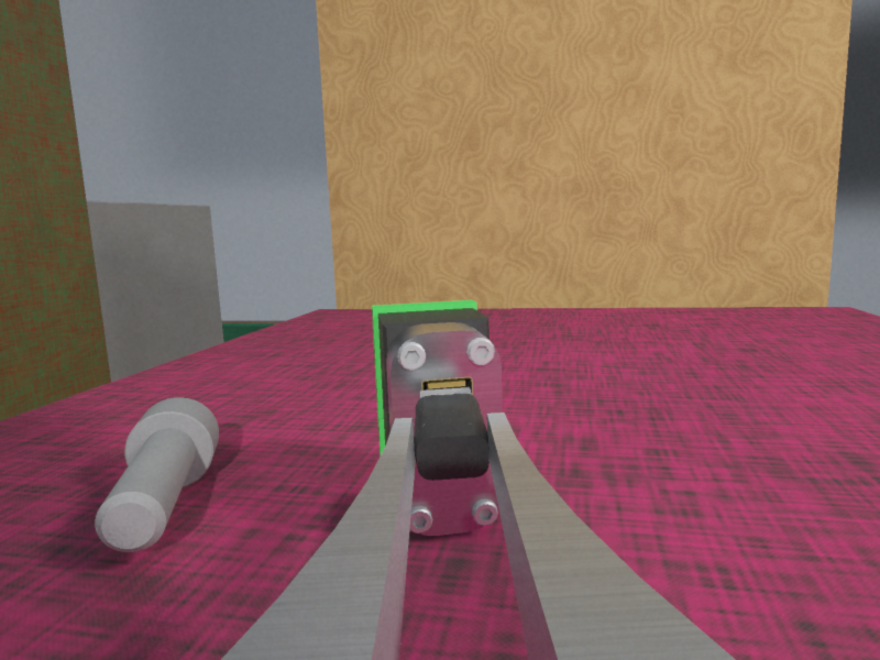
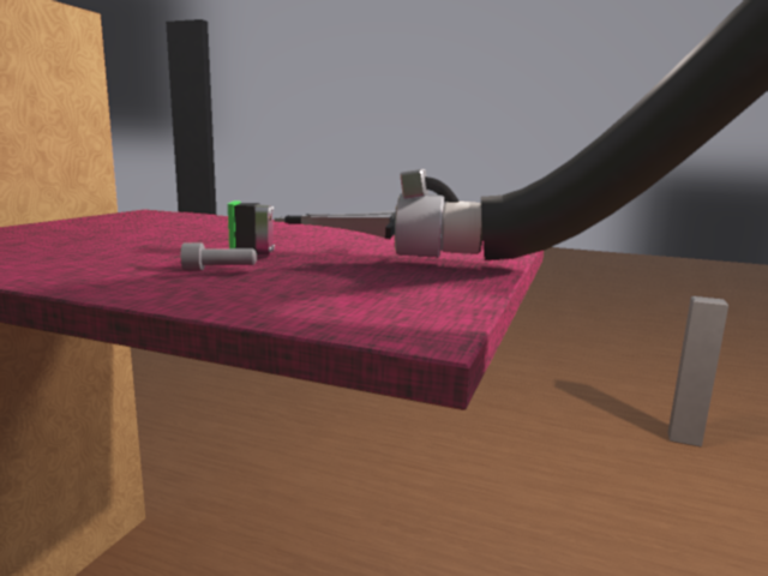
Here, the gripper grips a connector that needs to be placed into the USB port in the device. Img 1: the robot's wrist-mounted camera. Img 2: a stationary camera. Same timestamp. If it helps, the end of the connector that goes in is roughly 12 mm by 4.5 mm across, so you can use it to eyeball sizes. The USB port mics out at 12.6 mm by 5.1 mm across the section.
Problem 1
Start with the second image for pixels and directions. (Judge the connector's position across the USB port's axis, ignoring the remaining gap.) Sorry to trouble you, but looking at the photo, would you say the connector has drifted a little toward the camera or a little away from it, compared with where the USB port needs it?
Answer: toward

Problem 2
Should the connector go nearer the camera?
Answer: No

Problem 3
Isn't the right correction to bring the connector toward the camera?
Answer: No

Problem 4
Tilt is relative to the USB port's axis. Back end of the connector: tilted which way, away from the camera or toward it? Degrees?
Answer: Toward the camera, 8°

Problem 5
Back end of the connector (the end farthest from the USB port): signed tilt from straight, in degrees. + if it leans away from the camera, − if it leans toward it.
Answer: -8°
